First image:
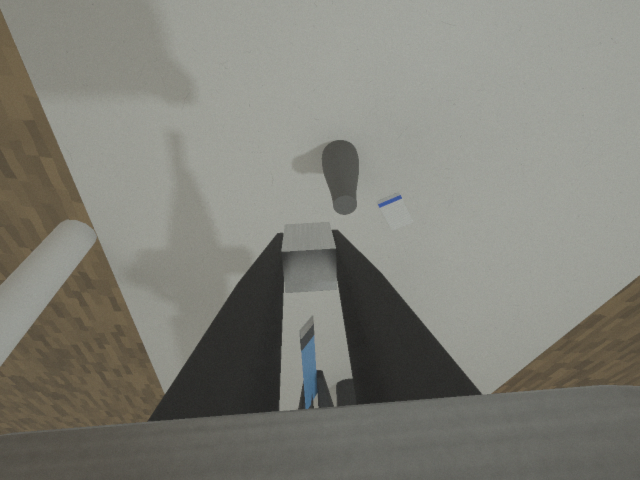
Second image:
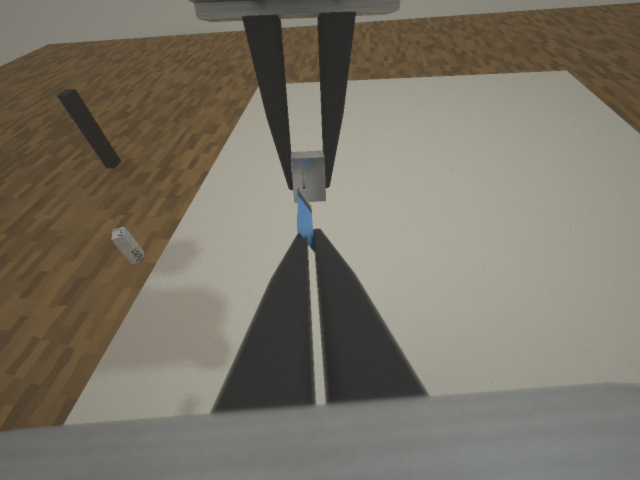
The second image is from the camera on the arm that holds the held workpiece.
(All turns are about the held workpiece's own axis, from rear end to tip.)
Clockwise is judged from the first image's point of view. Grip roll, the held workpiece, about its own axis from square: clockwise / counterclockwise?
clockwise
